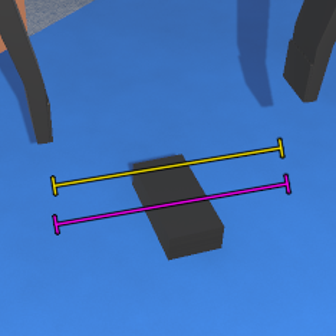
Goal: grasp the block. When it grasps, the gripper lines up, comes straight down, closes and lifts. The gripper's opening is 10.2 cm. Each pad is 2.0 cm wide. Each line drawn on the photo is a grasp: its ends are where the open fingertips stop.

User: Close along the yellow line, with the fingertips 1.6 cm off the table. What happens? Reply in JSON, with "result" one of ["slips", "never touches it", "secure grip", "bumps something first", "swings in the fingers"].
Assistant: {"result": "never touches it"}
